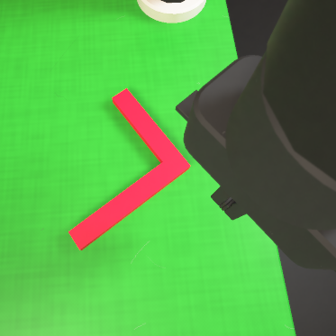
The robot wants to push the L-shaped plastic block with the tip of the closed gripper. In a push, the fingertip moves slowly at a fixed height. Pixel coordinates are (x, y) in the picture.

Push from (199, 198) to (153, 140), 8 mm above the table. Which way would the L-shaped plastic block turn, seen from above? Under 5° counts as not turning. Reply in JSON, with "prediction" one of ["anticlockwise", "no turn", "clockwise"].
{"prediction": "anticlockwise"}
